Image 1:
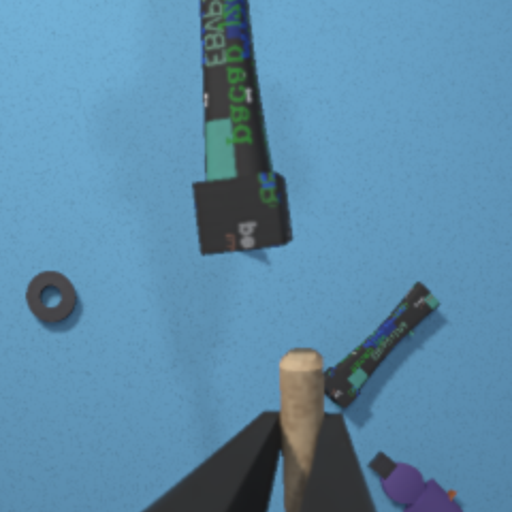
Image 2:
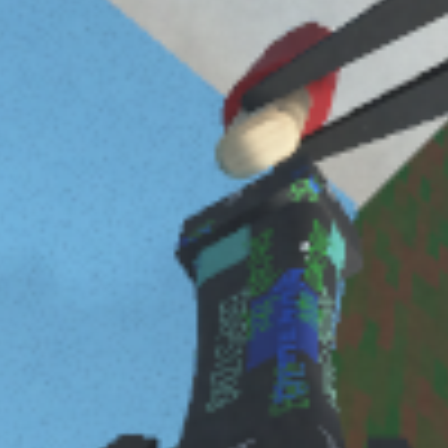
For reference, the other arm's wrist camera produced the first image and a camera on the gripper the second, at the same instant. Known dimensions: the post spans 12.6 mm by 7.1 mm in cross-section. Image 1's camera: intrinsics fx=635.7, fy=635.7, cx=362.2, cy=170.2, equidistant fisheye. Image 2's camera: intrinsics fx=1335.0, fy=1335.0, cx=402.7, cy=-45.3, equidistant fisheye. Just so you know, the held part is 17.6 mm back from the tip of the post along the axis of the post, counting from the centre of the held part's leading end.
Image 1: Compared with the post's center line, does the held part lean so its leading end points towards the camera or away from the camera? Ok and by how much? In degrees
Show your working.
If it were straight, the held part would be seen about 86° from end-on
It's seen about 88° from end-on
Its rear end leans 88 - 86 = 2° away from the camera, so its leading end points towards the camera
Answer: Towards, 2°

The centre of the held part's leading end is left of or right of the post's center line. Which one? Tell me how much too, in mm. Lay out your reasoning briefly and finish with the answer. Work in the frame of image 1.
Leading end at x=250, y=247, post at x=301, y=354
Gap along the axis ≈ 17.6 mm
Pushed straight on, it lands at x=252, y=352
Its miss has a component of 49.7 px left
Scale that way ≈ 6.03 px/mm
Offset = 49.7 / 6.03 = 8.2 mm
Answer: Left, 8.2 mm

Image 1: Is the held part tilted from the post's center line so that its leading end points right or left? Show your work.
Leading end at x=250, y=247
30 mm back along its center line: x=230, y=69
If it were straight, that would be at x=251, y=67
The difference has a component of 21.3 px left
At about 5.92 px/mm, that's 21.3 / 5.92 = 3.6 mm
Its rear end leans asin(3.6 / 30) = 7° that way, so its leading end points right
Answer: Right

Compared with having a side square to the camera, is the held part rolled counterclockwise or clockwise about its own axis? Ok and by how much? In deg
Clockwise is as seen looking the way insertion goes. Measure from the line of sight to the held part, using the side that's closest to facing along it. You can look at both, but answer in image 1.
Clockwise, 8°
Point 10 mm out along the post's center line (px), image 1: x=301, y=294
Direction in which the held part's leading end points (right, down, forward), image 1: [0.12, 0.99, -0.06]
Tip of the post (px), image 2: x=255, y=146
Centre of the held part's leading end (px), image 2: x=270, y=229
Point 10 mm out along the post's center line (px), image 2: x=249, y=159
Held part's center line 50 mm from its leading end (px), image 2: x=260, y=408
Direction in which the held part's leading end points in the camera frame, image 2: [-0.07, -0.13, 0.99]
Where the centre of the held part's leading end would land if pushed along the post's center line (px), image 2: x=280, y=201

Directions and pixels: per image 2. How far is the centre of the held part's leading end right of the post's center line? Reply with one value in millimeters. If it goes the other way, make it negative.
3.4
